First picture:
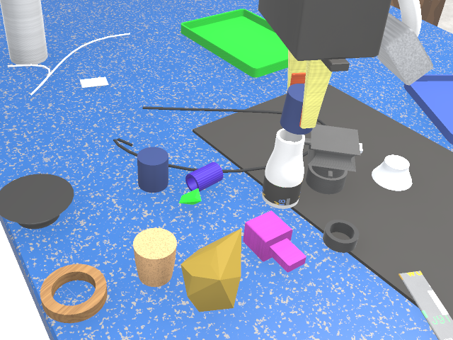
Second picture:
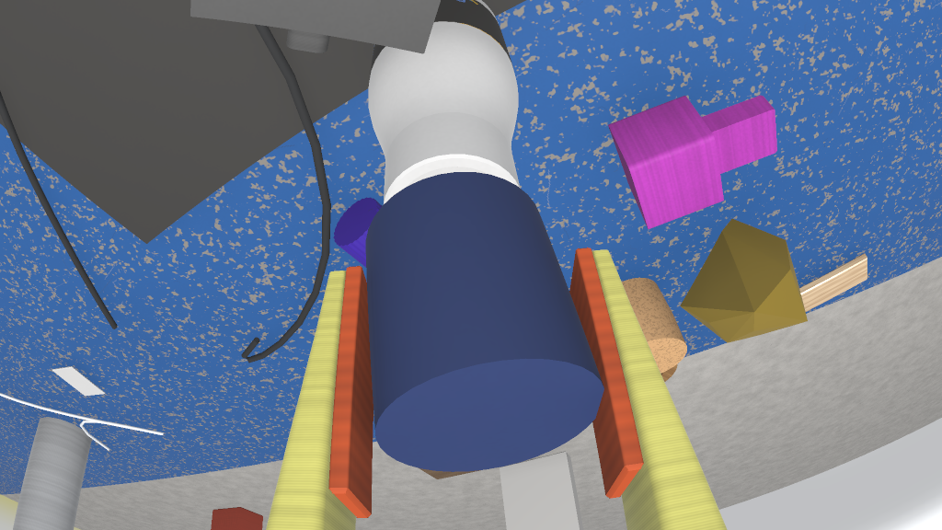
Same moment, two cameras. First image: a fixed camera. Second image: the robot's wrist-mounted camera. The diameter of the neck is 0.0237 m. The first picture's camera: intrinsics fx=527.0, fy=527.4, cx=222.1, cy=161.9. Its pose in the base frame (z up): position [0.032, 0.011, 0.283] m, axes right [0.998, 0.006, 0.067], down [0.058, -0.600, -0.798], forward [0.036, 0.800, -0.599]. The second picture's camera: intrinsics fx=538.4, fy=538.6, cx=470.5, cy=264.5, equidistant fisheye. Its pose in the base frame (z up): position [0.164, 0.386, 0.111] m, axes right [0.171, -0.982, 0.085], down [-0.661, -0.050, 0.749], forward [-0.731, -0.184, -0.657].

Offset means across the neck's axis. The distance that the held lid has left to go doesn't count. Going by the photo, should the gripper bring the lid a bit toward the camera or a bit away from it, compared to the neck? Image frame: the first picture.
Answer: A bit toward the camera, 1 mm.
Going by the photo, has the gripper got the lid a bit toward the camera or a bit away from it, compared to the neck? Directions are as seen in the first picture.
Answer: A bit away from the camera, 1 mm.
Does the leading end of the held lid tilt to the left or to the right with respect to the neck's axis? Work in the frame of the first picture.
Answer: left
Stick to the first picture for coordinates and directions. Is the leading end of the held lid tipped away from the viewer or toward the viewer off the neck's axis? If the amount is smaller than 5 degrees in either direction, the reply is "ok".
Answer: ok
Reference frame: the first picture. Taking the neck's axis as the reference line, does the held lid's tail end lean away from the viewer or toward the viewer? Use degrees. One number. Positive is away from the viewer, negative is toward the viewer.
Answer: -3
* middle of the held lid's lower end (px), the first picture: (296, 124)
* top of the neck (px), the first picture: (290, 135)
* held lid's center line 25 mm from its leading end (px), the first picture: (303, 99)
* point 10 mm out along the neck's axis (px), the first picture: (292, 125)
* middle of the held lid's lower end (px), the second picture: (455, 243)
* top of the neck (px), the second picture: (453, 211)
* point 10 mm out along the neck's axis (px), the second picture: (457, 255)
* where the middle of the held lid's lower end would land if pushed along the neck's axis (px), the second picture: (451, 198)
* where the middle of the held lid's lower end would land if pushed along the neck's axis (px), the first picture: (294, 135)
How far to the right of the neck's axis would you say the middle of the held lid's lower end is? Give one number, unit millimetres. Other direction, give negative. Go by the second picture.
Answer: 0
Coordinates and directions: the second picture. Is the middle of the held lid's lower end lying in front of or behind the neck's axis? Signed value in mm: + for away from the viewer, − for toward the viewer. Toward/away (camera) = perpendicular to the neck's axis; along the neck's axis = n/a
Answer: -3
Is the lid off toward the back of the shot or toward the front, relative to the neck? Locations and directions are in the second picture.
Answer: Toward the front
